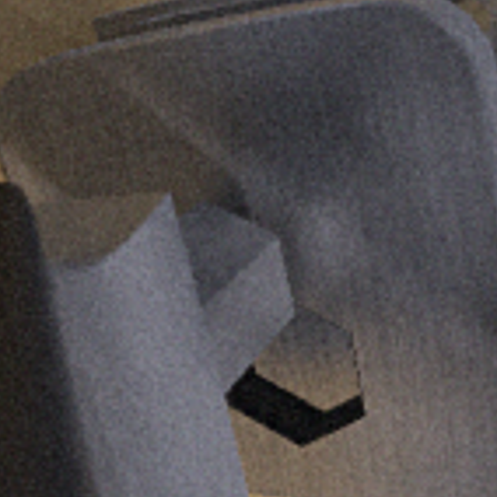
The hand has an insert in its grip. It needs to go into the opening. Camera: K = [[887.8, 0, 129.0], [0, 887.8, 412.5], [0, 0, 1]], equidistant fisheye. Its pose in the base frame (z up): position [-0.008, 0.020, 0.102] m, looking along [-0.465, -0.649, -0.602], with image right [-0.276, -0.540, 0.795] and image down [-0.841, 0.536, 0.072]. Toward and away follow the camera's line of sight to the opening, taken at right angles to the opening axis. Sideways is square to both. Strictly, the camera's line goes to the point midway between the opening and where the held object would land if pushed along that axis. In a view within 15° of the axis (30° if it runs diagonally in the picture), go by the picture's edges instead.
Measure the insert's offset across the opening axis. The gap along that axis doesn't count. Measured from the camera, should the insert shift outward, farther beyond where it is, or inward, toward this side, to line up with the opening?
Outward

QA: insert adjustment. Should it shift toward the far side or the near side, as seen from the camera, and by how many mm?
Far side, 6 mm

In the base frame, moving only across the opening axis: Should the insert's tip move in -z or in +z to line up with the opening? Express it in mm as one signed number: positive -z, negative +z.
-3

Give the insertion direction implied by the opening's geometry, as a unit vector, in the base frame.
[0.00, -1.00, 0.00]

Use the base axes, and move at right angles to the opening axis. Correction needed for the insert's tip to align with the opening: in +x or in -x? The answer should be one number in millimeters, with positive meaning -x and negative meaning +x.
+13

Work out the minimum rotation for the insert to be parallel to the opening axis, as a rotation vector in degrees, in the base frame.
[0, 0, 0]

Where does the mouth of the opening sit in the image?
[284, 371]

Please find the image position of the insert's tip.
[226, 273]

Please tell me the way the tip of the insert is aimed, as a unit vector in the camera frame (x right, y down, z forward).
[0.54, -0.54, 0.65]

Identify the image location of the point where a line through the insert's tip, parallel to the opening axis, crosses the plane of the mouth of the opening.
[237, 263]

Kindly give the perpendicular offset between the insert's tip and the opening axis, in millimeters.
13

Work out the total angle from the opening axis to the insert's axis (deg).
0
